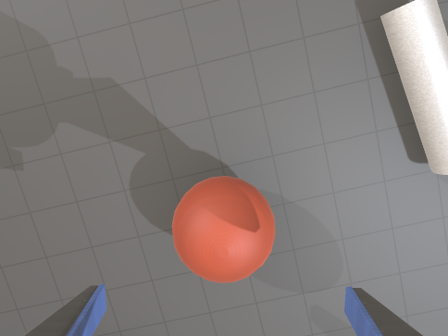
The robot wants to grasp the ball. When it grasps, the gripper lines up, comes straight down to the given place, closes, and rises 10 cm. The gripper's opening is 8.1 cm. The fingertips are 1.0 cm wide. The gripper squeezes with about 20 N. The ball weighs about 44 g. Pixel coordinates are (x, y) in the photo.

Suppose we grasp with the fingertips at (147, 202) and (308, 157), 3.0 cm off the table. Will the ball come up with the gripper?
No
